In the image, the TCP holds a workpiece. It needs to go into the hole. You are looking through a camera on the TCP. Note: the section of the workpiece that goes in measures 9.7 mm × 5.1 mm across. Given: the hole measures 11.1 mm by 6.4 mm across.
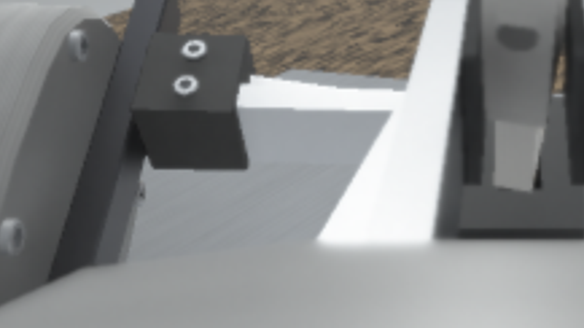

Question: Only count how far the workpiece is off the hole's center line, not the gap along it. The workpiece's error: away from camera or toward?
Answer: Toward the camera.
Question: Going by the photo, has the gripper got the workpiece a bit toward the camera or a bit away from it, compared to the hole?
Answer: A bit toward the camera, 8 mm.
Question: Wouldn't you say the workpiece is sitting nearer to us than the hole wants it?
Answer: Yes
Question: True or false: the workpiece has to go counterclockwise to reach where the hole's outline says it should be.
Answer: True.
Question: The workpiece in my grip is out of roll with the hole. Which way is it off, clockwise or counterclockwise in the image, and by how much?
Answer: Clockwise, by 10°.
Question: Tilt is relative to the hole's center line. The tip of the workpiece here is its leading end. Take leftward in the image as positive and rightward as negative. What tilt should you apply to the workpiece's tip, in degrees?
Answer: -2°
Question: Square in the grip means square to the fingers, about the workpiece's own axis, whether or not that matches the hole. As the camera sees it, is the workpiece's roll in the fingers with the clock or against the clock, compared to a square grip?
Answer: with the clock
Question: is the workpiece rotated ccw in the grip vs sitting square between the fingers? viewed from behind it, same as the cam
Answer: no
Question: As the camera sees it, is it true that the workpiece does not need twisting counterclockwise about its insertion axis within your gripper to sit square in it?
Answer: No
